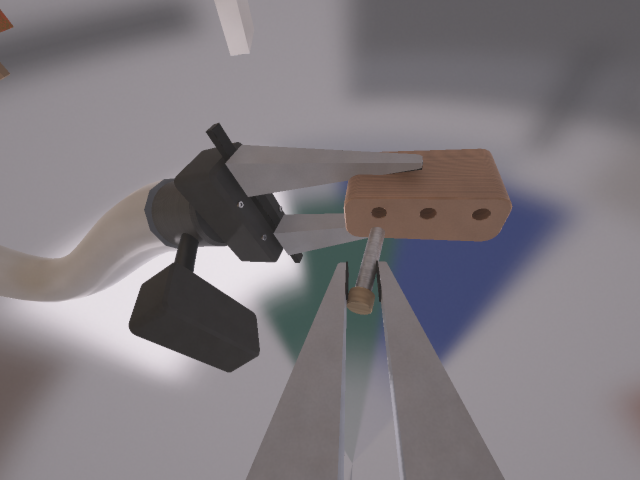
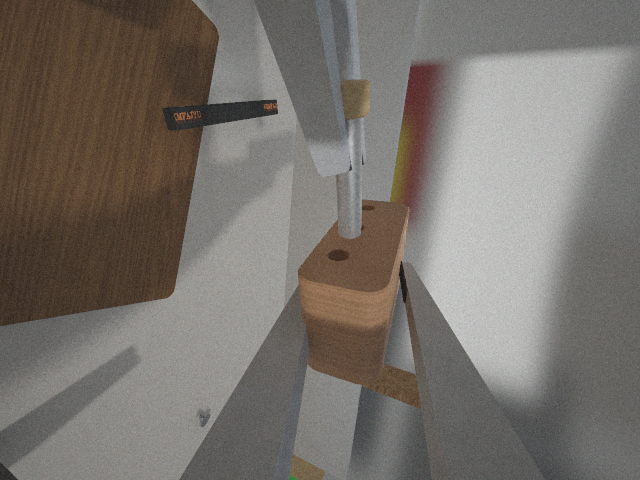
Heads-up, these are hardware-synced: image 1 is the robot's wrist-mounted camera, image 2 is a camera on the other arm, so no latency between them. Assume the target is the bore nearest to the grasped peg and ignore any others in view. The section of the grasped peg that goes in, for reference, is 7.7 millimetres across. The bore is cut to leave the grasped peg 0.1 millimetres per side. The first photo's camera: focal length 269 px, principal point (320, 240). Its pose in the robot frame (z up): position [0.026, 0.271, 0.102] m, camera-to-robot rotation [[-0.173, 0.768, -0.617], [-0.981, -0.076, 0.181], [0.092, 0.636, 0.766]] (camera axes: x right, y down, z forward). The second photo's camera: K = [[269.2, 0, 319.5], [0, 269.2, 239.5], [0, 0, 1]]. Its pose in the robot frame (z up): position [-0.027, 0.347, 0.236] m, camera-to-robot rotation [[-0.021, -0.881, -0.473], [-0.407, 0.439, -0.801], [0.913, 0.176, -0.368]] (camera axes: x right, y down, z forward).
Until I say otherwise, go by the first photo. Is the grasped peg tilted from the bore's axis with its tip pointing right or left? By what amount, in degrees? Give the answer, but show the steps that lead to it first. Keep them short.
Tip at (377, 231)
30 mm back along its center line: (365, 279)
If it were straight, that would be at (375, 280)
The difference has a component of 9.4 px left
At about 2.23 px/mm, that's 9.4 / 2.23 = 4.2 mm
Its back end leans asin(4.2 / 30) = 8° that way, so its tip points right
So: Right, 8 degrees
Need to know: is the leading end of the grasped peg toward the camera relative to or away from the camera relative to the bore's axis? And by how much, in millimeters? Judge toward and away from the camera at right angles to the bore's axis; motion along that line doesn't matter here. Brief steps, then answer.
The first photo: tip at (377, 231), bore at (378, 213)
The second photo: tip at (349, 232), bore at (338, 254)
Let g be the gap along the axis, d the offset away from the first photo's camera, and s the offset to the right in the first photo
s ≈ 0.0 mm
In the first photo it looks 9.9 mm out along the axis: 0.69 g + 0.72 d = 9.9
In the second photo it looks 7.7 mm out along the axis: 0.86 g - 0.17 d + 0.49 s = 7.7
Solving: g = 9.8 mm, d = 4.3 mm
So: Away, 4.3 mm
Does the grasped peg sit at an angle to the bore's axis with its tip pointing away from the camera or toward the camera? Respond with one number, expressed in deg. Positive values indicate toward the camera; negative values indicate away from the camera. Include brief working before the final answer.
If it were straight, the grasped peg would be seen about 48° from end-on
It's seen about 49° from end-on
Its back end leans 49 - 48 = 1° away from the camera, so its tip points toward the camera
So: 1
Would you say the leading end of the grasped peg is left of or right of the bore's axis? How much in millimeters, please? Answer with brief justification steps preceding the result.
Tip at (377, 231), bore at (378, 213)
Gap along the axis ≈ 9.8 mm
Pushed straight in, it lands at (378, 218)
Its miss has a component of 0.0 px left
Scale that way ≈ 1.89 px/mm
Offset = 0.0 / 1.89 = 0.0 mm
So: 0.0 mm
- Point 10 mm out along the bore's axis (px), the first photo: (378, 226)
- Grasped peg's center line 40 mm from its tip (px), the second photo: (347, 103)
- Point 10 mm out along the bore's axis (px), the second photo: (338, 230)
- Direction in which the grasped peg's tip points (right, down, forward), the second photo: [0.08, 0.81, 0.58]
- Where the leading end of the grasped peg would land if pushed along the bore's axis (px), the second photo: (349, 256)
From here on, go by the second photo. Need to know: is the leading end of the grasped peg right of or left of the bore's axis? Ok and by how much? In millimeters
Right, 4.1 mm
